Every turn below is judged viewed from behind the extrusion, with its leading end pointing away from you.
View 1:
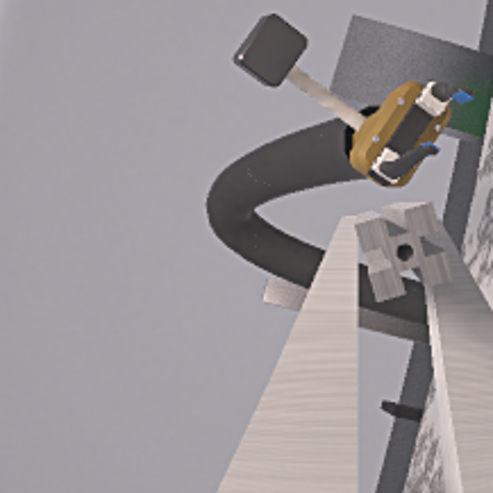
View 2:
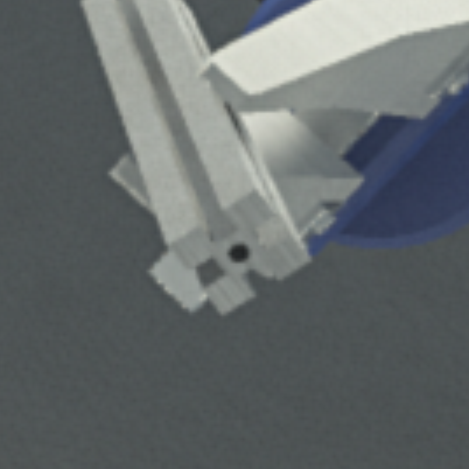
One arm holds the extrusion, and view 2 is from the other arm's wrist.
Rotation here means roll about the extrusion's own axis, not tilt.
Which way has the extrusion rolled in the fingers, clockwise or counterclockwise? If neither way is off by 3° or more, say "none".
counterclockwise

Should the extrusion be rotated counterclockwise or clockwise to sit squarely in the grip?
clockwise
